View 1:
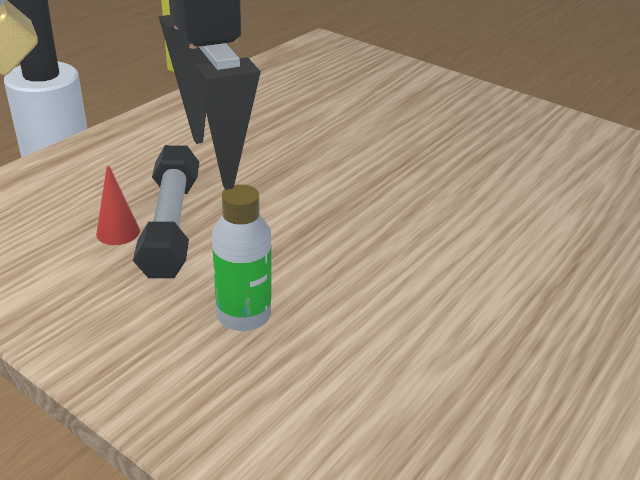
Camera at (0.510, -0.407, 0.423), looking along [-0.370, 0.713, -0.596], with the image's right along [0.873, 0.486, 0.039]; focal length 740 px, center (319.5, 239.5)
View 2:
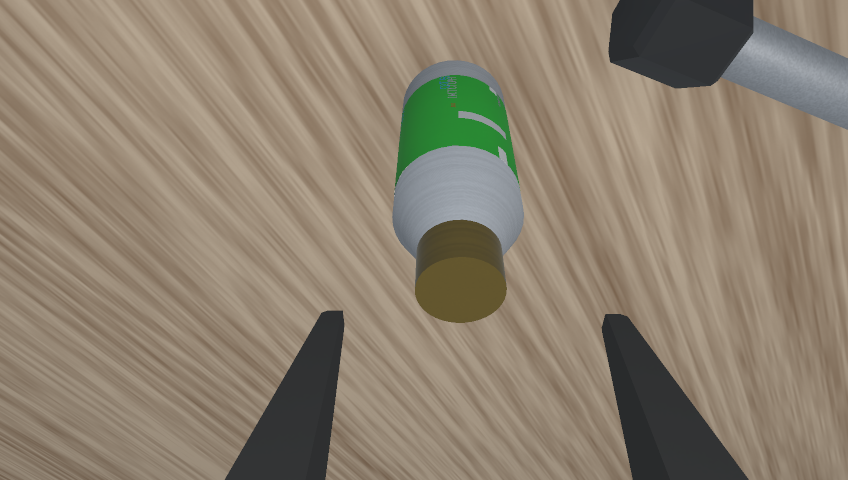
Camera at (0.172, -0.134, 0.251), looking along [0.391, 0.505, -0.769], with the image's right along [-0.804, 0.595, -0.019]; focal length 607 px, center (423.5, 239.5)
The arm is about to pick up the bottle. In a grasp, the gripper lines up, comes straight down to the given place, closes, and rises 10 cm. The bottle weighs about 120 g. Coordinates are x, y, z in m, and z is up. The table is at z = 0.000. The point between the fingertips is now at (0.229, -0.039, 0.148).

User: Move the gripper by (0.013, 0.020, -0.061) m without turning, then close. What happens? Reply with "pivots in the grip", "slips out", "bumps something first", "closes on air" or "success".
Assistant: success

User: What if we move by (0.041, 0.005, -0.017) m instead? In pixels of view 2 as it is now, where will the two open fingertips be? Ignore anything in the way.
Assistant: (257, 338) and (471, 341)

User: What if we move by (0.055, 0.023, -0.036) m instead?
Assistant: (281, 342) and (465, 344)
